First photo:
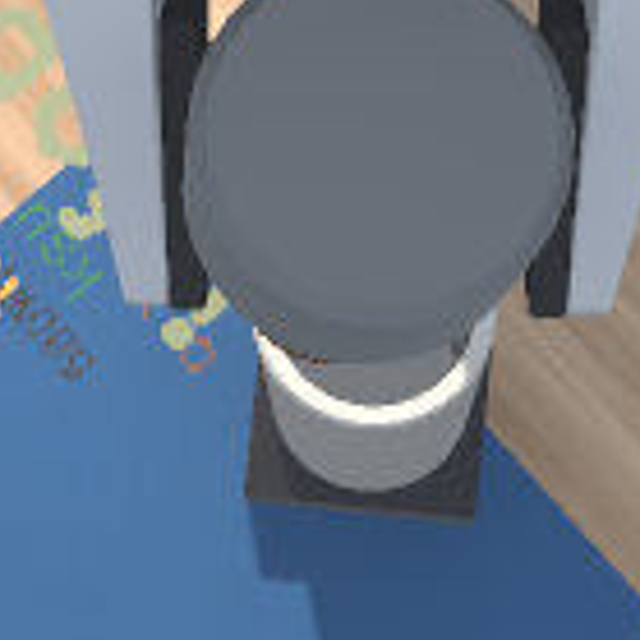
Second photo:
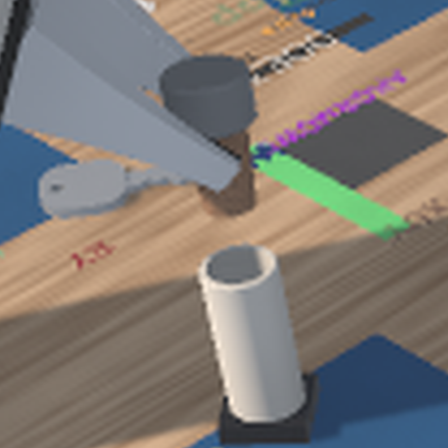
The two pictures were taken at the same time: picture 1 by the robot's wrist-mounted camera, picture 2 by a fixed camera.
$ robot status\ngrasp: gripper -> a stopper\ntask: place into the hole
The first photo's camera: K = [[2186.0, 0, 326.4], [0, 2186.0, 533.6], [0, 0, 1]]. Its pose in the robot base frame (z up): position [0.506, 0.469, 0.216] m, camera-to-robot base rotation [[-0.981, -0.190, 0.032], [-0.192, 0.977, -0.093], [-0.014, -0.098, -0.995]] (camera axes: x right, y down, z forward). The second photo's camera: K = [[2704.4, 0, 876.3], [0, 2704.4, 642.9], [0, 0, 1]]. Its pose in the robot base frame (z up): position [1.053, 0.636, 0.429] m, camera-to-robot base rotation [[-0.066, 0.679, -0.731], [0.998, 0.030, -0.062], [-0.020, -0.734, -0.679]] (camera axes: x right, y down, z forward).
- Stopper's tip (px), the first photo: (326, 273)
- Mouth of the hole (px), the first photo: (374, 306)
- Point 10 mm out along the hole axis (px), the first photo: (375, 279)
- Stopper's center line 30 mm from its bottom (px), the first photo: (374, 155)
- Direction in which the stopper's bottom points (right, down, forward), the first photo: [-0.09, 0.10, 0.99]
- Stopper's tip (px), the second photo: (230, 205)
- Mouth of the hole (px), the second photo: (238, 265)
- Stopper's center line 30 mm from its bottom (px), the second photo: (207, 91)
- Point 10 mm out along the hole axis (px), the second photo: (230, 231)
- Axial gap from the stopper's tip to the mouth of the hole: 19.7 mm
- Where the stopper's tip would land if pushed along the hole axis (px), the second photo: (244, 273)
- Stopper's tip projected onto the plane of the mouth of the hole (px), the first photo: (330, 328)
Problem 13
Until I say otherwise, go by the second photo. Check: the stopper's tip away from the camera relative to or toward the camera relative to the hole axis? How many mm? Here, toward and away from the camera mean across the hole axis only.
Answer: Toward, 3.7 mm
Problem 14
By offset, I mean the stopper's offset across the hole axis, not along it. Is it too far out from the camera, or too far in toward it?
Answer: Too far in toward the camera, 3.7 mm.
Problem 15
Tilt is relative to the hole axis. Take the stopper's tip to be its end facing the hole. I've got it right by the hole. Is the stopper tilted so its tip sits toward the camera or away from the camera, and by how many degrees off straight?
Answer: Tip toward the camera, 6°
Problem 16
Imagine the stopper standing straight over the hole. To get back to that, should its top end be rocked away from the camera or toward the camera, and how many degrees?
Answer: Toward the camera, 6 degrees.
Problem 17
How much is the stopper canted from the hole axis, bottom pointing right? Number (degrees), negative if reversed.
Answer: -1
